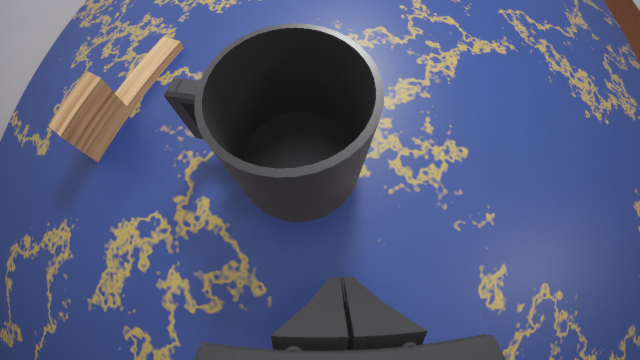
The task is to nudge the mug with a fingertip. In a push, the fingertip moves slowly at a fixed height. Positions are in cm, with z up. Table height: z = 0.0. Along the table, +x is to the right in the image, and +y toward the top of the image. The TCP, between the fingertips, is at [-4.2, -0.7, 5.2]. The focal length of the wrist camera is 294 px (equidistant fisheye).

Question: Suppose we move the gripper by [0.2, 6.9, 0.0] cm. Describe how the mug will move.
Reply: It slides, and turns counterclockwise by about 20° (seen from above).
